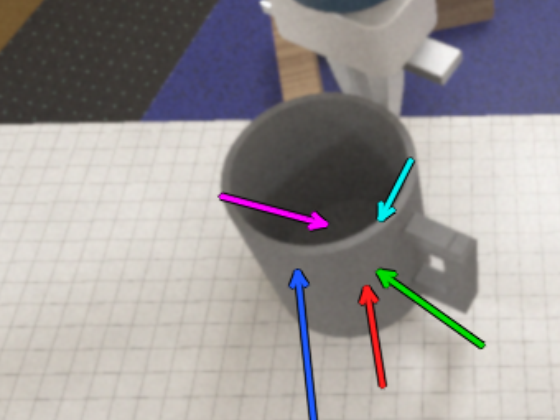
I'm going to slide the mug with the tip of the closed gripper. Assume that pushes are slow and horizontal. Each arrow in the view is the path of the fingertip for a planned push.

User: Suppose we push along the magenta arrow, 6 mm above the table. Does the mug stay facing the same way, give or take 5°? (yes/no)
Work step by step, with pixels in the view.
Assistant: The push goes from (221, 196) to (324, 224).
In the view, it goes mostly right.
The center of mass is at (352, 233). Projected to the push's height, it's at (362, 263).
The push's line passes above the center of mass.
Pushing right, above the center of mass, turns it clockwise.
Answer: no
